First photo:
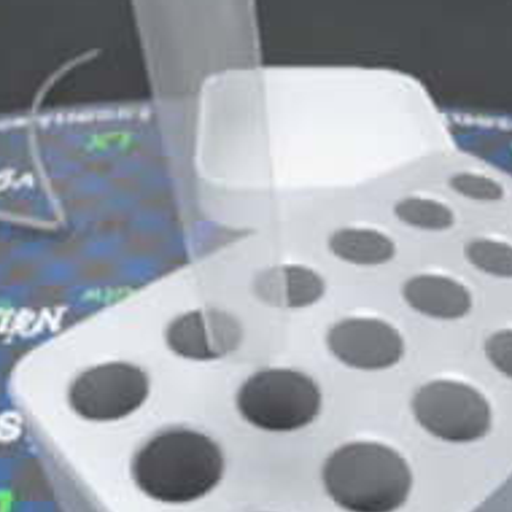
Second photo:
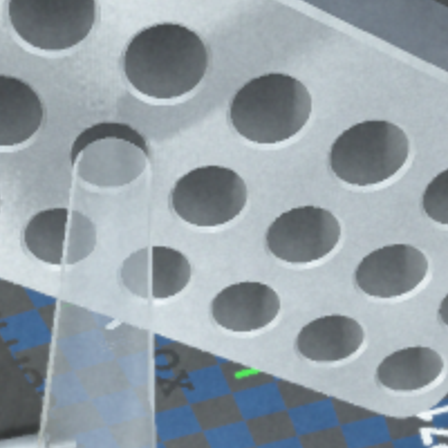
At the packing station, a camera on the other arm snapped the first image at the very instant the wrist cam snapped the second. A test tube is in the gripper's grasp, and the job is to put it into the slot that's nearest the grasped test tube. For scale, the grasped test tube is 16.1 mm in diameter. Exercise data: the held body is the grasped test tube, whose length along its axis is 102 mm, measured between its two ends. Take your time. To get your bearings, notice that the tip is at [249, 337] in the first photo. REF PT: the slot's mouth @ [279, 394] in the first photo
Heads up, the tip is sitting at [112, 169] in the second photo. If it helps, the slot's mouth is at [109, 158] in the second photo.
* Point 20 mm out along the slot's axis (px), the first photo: [280, 325]
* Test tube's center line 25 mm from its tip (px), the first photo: [232, 236]
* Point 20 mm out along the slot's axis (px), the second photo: [111, 211]
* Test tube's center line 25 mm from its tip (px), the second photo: [108, 237]
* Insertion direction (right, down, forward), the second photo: [0.00, -0.59, 0.81]
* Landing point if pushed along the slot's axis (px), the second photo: [110, 133]
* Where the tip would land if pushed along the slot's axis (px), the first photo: [251, 385]
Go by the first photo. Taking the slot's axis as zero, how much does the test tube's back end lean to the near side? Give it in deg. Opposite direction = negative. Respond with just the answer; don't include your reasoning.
1
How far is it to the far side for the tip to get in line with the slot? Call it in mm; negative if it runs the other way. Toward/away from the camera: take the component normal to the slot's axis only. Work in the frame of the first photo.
-2.9
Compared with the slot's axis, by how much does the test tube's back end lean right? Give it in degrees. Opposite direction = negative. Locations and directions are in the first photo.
-5
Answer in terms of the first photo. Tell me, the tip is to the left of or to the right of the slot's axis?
Left
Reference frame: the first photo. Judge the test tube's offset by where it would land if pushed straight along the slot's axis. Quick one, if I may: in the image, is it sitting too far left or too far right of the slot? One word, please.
left
